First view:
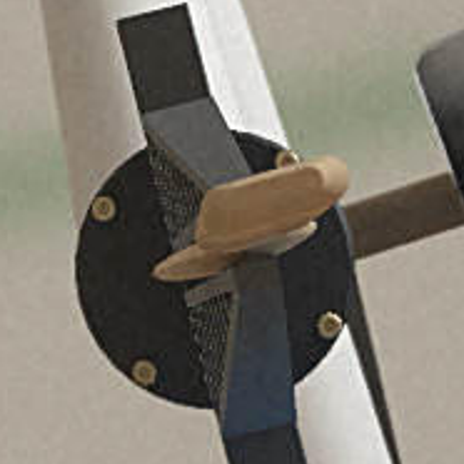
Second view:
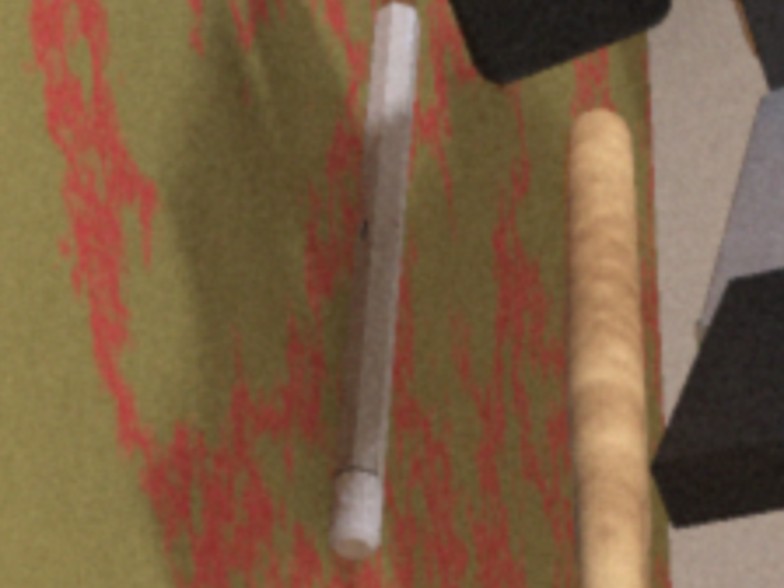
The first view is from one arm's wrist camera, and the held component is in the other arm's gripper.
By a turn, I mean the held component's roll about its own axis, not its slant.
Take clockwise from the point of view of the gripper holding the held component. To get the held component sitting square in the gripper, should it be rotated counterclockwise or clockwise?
Counterclockwise

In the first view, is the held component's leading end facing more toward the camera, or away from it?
Toward

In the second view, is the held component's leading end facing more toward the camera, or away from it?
Away
